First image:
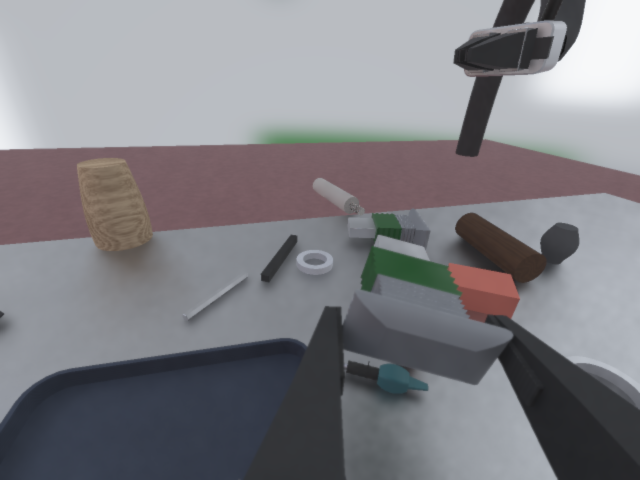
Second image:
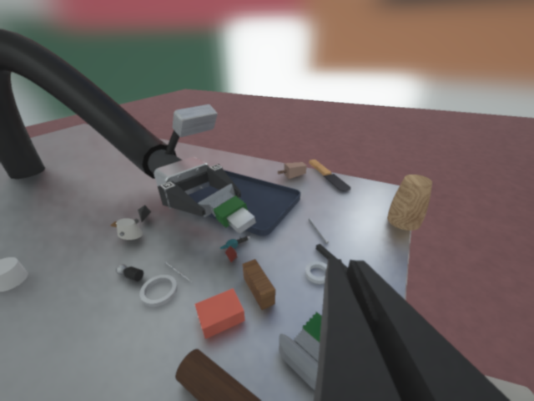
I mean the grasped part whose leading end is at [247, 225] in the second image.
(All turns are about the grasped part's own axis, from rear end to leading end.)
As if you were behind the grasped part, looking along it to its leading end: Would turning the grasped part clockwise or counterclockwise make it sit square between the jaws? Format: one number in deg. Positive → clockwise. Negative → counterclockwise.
-11

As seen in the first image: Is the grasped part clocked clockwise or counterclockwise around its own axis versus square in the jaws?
Clockwise
